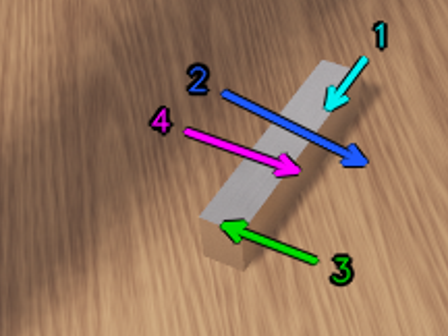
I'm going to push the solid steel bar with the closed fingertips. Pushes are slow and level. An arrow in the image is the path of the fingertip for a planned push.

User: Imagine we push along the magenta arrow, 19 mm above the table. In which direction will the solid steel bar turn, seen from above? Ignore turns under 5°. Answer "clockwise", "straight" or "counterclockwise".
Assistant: counterclockwise
